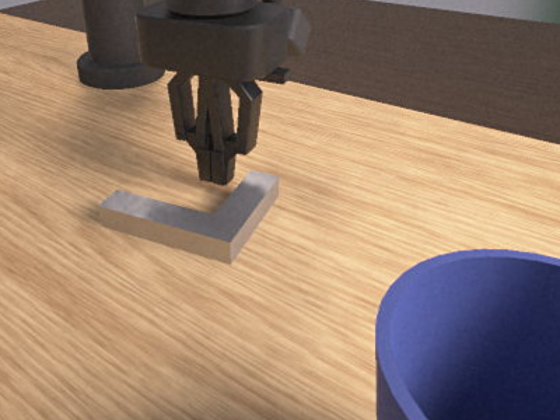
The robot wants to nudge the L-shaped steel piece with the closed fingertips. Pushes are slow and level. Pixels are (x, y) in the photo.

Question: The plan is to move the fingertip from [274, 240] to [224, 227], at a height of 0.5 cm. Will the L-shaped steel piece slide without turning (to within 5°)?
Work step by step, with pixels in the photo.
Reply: In the photo, it goes mostly left.
The center of mass is at [201, 216].
The push's line passes through the center of mass.
Pushing left, through the center of mass, slides it with almost no turn.
Answer: Yes.
